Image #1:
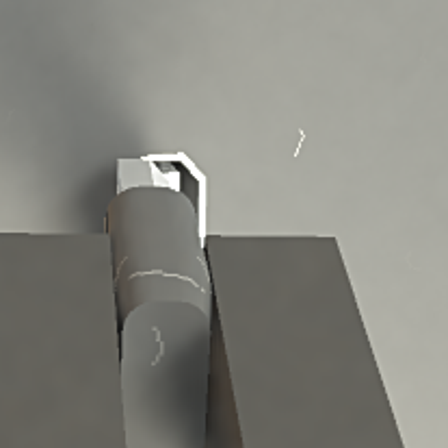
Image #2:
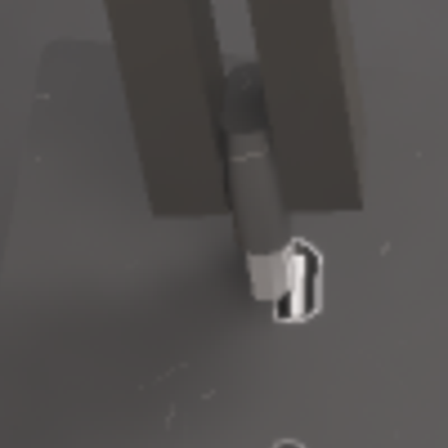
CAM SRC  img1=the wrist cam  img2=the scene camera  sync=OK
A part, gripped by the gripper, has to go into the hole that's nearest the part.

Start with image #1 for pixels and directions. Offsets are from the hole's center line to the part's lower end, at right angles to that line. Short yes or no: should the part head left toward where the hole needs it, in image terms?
No

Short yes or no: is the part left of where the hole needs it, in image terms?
Yes

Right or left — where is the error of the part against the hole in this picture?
Left

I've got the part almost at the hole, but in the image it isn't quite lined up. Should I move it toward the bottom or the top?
bottom

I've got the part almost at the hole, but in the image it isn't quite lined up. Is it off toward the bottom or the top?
top

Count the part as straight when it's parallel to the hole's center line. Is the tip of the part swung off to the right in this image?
Yes.

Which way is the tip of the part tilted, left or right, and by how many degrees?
Right, 11.3 degrees
